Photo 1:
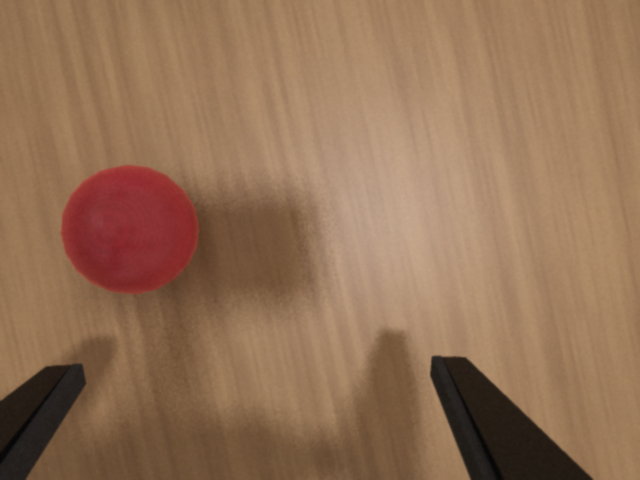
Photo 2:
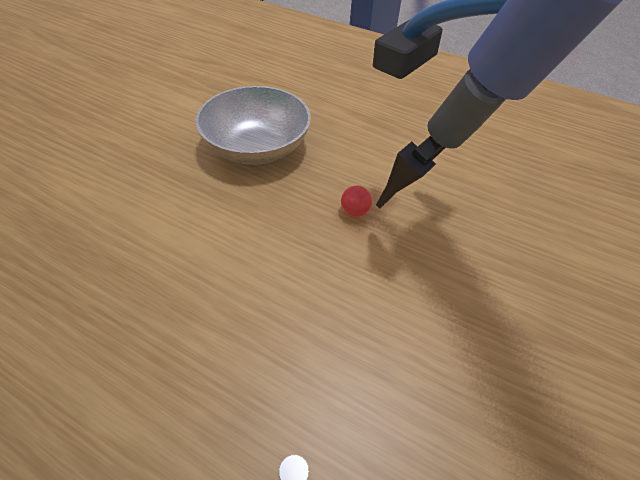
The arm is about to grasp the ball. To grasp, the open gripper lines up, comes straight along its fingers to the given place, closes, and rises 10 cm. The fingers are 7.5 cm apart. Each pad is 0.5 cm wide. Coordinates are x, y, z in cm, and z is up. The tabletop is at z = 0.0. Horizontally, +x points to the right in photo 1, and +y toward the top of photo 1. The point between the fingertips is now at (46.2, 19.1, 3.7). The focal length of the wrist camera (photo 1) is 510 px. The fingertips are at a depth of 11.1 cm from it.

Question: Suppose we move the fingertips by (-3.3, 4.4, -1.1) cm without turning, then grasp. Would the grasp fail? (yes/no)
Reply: yes

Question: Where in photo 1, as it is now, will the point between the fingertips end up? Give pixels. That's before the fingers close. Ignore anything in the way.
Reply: (122, 174)

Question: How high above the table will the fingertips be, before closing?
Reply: 2.5 cm
